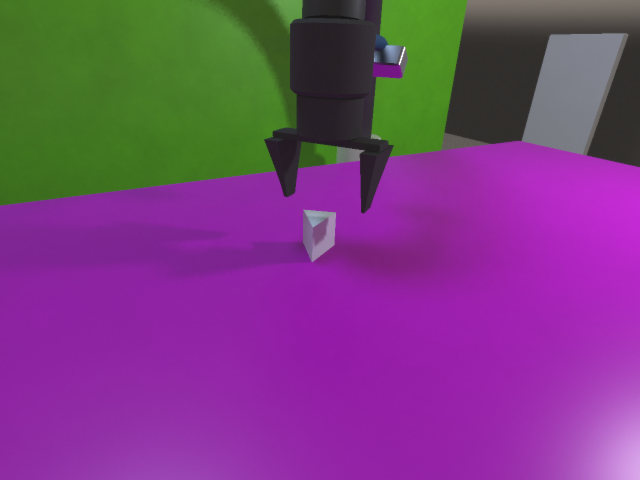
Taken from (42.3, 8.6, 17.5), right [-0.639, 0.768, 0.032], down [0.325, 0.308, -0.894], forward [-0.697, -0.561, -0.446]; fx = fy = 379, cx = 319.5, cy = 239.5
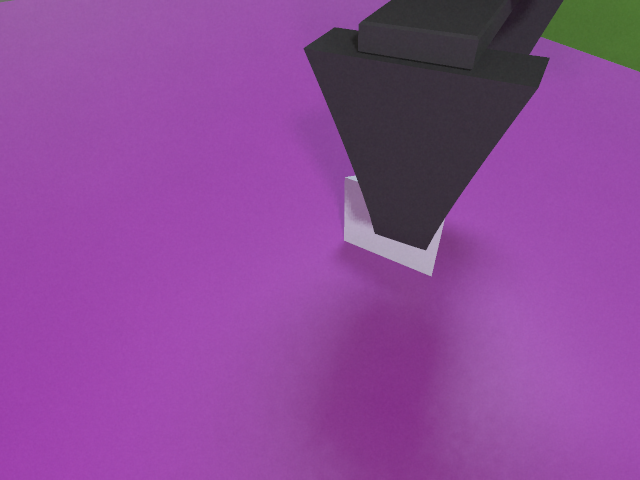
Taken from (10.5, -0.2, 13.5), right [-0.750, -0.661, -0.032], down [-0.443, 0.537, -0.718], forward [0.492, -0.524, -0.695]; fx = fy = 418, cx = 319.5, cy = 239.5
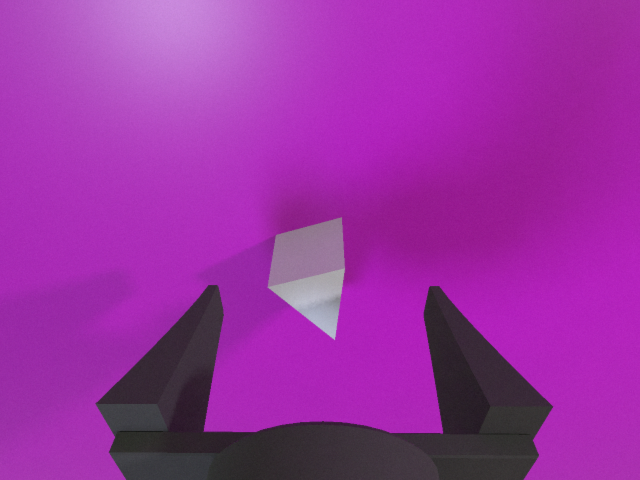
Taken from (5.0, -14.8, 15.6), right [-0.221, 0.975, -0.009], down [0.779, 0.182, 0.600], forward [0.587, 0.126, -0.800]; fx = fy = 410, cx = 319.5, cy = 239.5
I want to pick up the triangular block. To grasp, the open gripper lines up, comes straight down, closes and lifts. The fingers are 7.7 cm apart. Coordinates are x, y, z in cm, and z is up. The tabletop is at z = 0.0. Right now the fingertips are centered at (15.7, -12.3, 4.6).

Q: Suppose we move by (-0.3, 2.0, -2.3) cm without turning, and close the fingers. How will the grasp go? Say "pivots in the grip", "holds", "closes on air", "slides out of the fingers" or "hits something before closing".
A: hits something before closing

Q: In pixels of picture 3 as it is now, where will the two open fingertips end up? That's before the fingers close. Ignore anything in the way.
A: (280, 262) and (463, 263)

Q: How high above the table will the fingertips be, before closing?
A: 2.3 cm

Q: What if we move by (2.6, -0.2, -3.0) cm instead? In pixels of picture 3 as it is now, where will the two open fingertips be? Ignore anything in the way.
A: (225, 291) and (389, 292)

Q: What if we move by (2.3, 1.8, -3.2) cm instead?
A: (269, 290) and (430, 291)

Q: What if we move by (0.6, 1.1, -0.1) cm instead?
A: (248, 312) and (445, 313)

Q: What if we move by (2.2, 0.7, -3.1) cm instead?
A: (245, 285) and (409, 286)
